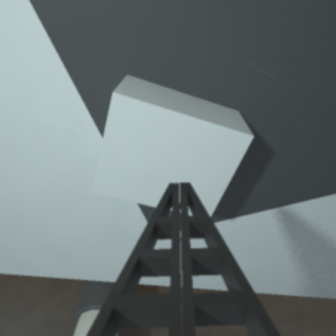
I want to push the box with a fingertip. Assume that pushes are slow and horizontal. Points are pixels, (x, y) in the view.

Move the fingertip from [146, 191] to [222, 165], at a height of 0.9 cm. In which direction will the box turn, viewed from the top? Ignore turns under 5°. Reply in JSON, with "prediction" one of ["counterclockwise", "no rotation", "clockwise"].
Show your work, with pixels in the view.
In the view, it goes mostly right.
The center of mass is at [169, 149]. Projected to the push's height, it's at [169, 139].
The push's line passes below the center of mass.
Pushing right, below the center of mass, turns it counterclockwise.
Answer: {"prediction": "counterclockwise"}
